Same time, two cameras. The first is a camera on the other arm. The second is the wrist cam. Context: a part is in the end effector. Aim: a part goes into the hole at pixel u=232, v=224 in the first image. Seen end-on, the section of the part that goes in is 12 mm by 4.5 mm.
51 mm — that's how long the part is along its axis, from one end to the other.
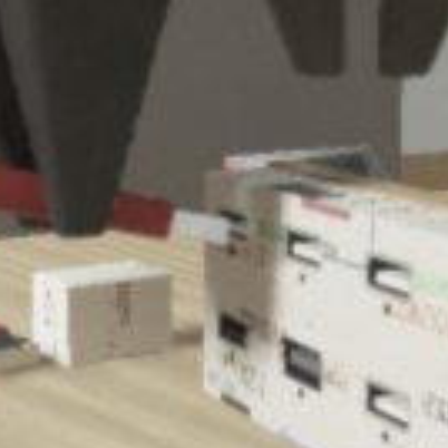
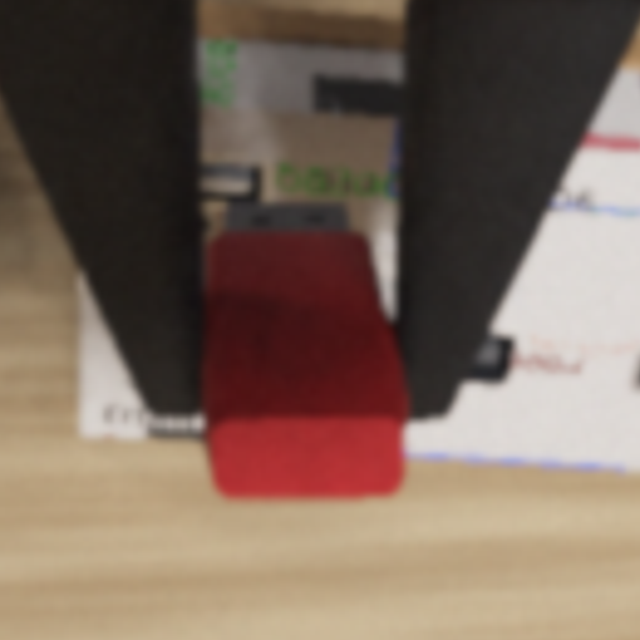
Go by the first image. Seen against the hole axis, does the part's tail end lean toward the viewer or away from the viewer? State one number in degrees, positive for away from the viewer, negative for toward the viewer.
-4

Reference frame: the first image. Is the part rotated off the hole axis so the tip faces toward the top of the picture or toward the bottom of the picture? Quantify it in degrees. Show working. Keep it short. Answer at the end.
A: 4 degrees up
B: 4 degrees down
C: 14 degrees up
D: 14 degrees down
Tip at [213, 229]
30 mm back along its center line: [62, 200]
If it were straight, that would be at [56, 242]
The difference has a component of 40.9 px toward the top of the picture
At about 5.78 px/mm, that's 40.9 / 5.78 = 7.1 mm
Its tail end leans asin(7.1 / 30) = 14° that way, so its tip points toward the bottom of the picture
=> D

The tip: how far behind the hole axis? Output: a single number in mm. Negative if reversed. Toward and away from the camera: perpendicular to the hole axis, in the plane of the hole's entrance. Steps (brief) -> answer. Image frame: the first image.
The first image: tip at [213, 229], hole at [232, 224]
The second image: tip at [285, 222], hole at [203, 181]
Let g be the gap along the axis, d the offset away from the first image's camera, and s the offset downward in the first image
s ≈ 0.6 mm
In the first image it looks 3.6 mm out along the axis: 0.9 g + 0.43 d = 3.6
In the second image it looks 8.5 mm across the axis (right is positive): -0.97 d + 0.22 s = 8.5
Solving: g = 8.1 mm, d = -8.6 mm
=> -8.6
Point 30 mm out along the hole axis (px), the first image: [83, 236]
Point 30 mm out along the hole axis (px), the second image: [186, 360]
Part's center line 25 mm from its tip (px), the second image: [295, 319]
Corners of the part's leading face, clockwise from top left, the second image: [225, 201], [346, 200], [345, 243], [225, 244]
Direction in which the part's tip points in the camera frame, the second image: [-0.04, -0.46, 0.89]
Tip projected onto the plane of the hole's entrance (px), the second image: [286, 178]
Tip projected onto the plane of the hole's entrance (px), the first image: [252, 225]
